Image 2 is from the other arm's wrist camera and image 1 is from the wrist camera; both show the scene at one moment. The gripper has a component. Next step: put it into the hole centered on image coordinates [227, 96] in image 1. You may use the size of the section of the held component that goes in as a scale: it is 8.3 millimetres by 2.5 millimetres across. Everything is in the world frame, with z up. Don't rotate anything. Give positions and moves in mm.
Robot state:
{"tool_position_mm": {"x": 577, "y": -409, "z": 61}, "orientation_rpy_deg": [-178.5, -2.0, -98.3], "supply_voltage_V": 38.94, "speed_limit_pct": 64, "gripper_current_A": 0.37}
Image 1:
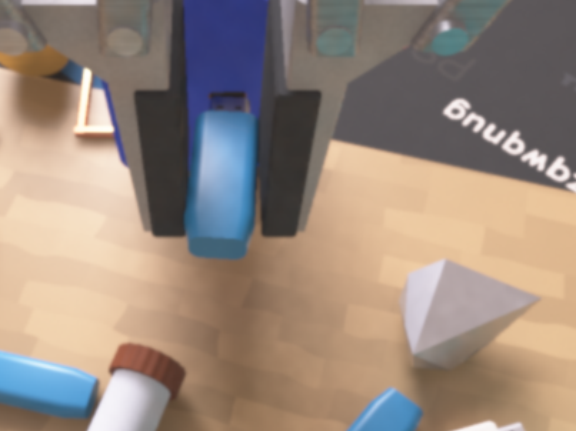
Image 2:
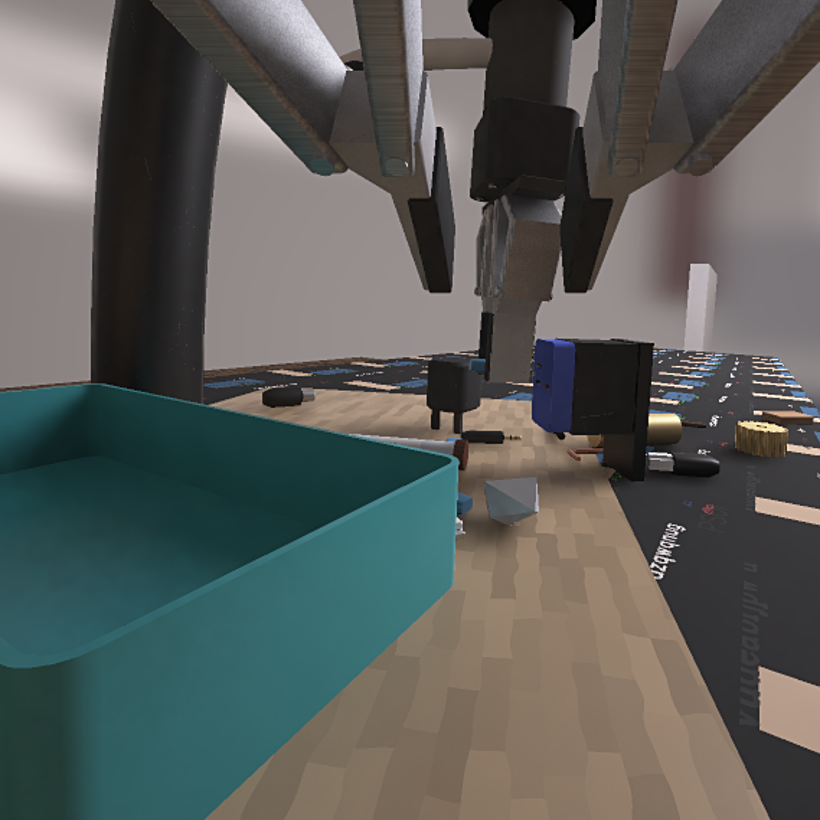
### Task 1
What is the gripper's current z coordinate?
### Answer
61
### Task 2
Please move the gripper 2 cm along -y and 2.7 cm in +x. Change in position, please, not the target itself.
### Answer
{"x": 27, "y": -20, "z": 0}
